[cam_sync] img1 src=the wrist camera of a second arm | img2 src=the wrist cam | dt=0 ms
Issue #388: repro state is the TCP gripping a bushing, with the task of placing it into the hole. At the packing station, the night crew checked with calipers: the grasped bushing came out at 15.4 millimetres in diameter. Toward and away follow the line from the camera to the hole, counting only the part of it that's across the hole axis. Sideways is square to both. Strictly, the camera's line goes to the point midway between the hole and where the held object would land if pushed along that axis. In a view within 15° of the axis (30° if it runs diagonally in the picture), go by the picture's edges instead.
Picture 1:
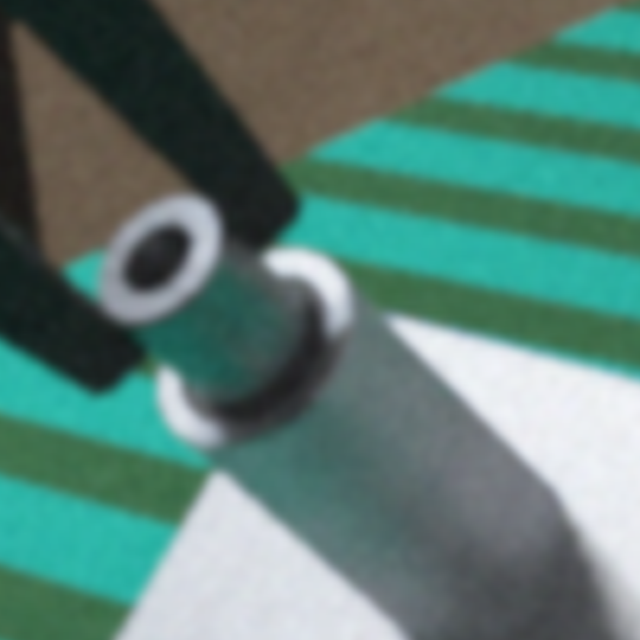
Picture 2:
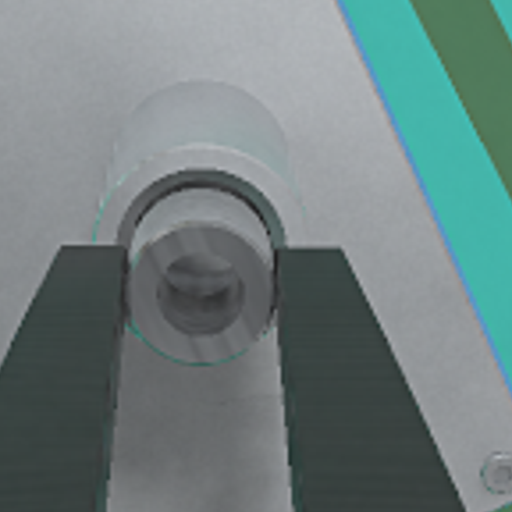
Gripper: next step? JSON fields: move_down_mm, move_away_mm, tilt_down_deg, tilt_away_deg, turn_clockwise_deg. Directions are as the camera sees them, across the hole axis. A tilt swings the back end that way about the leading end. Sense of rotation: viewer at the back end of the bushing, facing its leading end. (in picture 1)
{"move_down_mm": 0.0, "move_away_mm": 0.0, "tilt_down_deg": 0, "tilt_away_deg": 0, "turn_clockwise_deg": 0}
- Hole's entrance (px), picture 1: (253, 347)
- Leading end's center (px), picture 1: (242, 337)
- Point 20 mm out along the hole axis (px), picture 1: (146, 247)
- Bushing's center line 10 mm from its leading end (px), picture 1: (189, 288)
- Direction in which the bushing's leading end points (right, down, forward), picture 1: [0.55, 0.52, 0.66]
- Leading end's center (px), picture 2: (200, 257)
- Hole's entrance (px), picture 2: (201, 252)
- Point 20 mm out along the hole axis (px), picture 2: (200, 300)
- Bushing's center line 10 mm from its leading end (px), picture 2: (200, 280)
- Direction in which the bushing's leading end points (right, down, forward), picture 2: [0.01, -0.18, 0.98]
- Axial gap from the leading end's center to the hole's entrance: 2.1 mm
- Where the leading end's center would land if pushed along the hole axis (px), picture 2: (200, 252)
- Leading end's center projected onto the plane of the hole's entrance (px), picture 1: (253, 348)
